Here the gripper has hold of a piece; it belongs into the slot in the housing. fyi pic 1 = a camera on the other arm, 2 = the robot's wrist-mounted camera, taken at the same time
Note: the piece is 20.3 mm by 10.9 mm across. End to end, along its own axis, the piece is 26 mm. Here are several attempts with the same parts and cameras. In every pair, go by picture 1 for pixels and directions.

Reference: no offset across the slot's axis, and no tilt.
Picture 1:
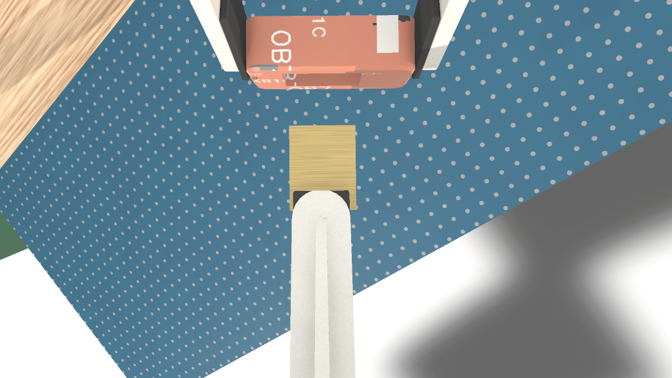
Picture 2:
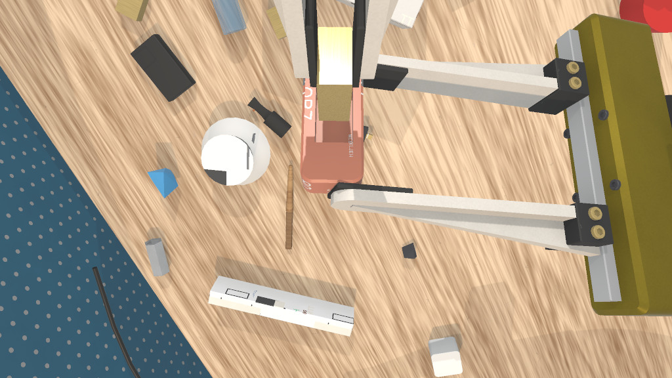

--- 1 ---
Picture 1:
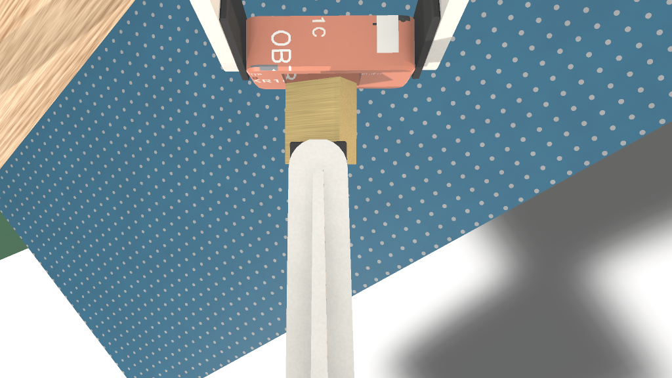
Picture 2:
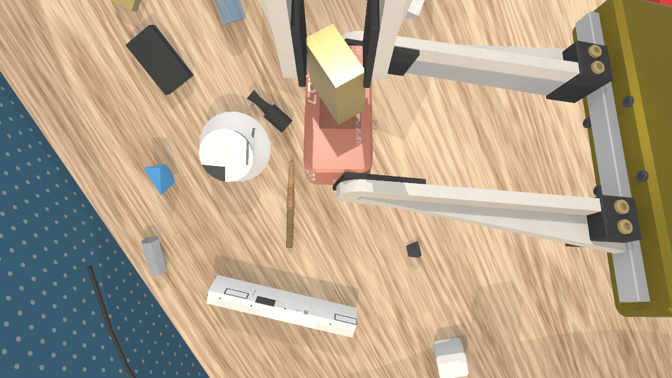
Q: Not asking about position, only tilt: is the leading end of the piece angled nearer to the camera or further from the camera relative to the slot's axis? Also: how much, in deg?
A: nearer, 2.6°
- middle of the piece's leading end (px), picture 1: (320, 83)
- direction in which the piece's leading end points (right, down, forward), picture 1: [0.00, -1.00, -0.02]

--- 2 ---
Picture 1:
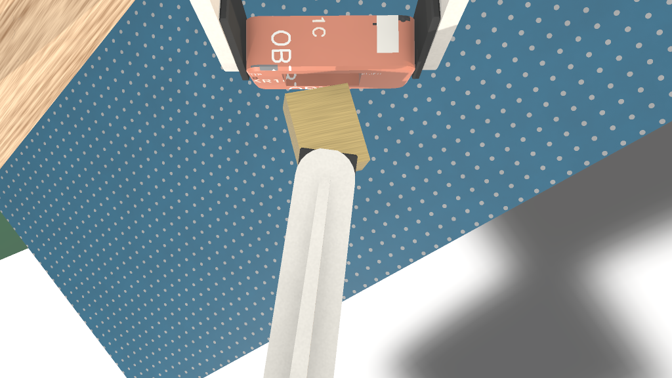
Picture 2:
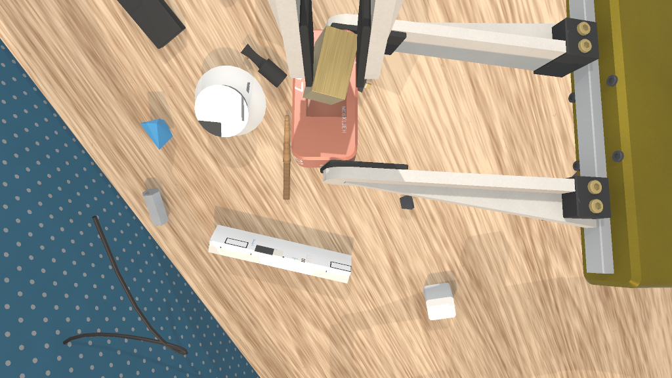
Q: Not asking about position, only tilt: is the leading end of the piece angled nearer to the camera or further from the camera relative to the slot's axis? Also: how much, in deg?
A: further, 10.8°
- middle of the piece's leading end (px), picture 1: (314, 95)
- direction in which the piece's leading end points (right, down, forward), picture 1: [-0.26, -0.95, 0.19]

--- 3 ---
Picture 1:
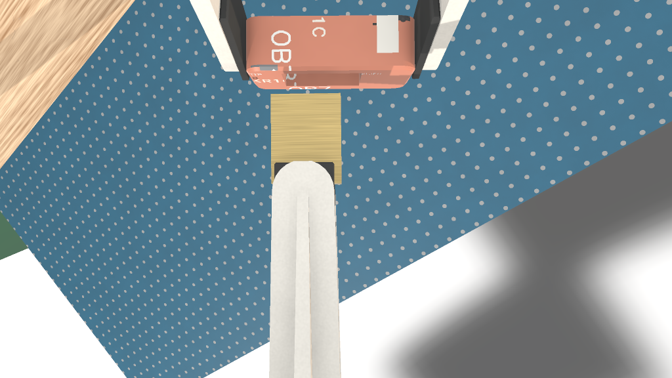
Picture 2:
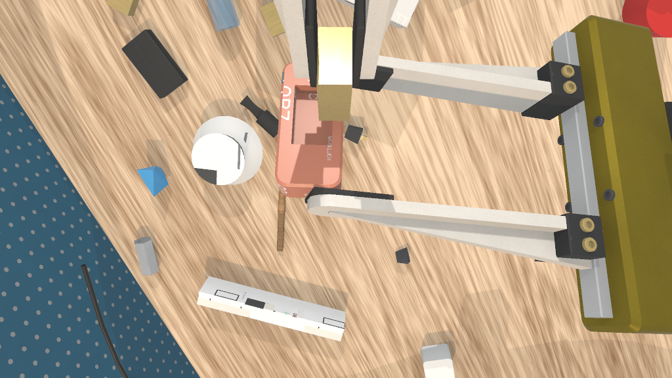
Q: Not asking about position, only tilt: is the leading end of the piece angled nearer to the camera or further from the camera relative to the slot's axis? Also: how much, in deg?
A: 0.0°
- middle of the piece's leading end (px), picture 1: (307, 97)
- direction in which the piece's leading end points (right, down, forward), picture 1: [-0.01, -1.00, 0.02]

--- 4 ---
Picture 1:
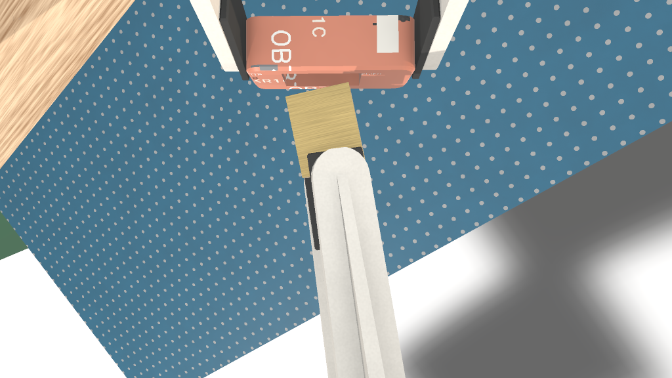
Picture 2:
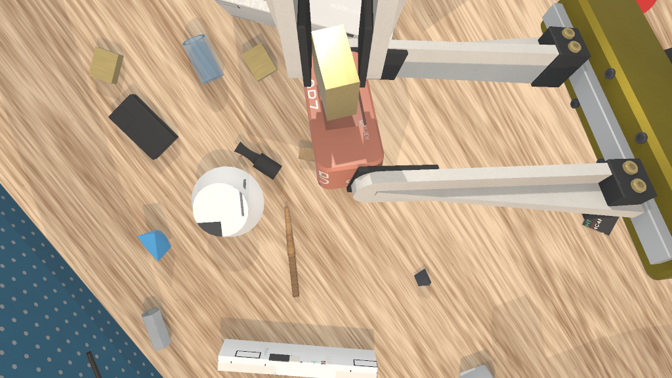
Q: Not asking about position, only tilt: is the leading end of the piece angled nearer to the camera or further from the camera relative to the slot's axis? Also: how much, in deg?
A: nearer, 0.9°
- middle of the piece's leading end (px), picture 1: (318, 92)
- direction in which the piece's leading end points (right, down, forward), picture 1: [-0.21, -0.98, 0.00]

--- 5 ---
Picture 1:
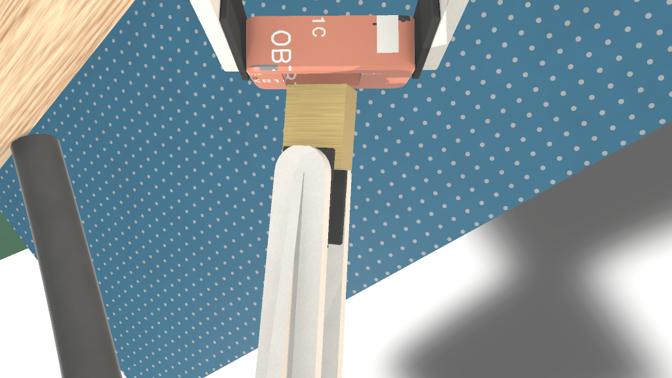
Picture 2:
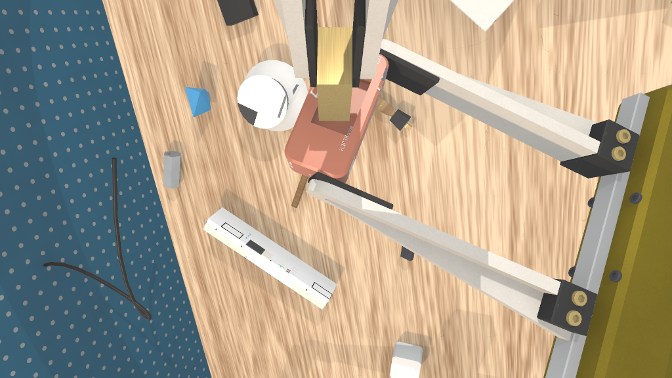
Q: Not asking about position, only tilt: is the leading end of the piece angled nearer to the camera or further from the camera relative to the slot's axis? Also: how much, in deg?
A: nearer, 1.4°
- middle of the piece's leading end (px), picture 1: (322, 87)
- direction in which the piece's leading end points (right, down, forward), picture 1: [0.07, -1.00, 0.00]
